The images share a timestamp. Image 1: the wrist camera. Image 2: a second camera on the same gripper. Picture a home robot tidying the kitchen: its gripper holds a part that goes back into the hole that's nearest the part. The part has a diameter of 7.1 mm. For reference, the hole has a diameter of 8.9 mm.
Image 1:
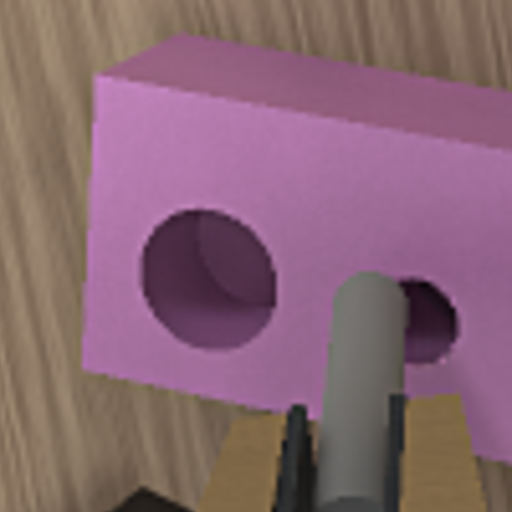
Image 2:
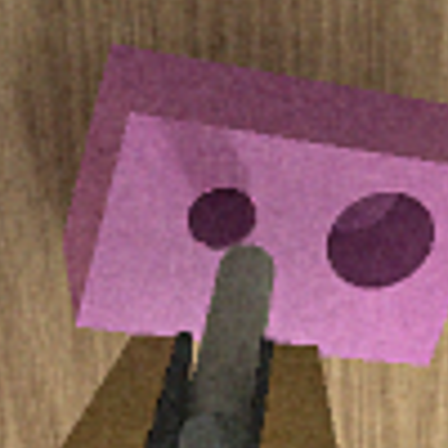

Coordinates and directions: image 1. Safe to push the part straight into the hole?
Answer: Not yet. Tilt the part's rear end 17° left and 7° up in the image, pivoting on its tip. Move the part 2.6 mm right and 3.6 mm down in the image. Then guide it straight in.
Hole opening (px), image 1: (414, 323)
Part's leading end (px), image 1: (369, 305)
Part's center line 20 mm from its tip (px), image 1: (363, 398)
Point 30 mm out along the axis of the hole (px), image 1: (312, 423)
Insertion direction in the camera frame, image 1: [0.32, -0.37, 0.87]
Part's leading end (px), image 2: (246, 269)
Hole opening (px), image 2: (222, 218)
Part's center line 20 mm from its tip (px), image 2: (234, 337)
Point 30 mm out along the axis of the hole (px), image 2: (271, 352)
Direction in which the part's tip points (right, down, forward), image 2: [-0.01, -0.20, 0.98]
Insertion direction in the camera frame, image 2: [-0.27, -0.36, 0.89]
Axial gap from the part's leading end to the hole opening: 6.4 mm
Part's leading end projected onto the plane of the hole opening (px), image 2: (237, 243)
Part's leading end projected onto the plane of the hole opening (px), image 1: (390, 286)
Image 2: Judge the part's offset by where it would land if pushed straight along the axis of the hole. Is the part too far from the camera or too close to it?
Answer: Too far from the camera, by 4.4 mm.
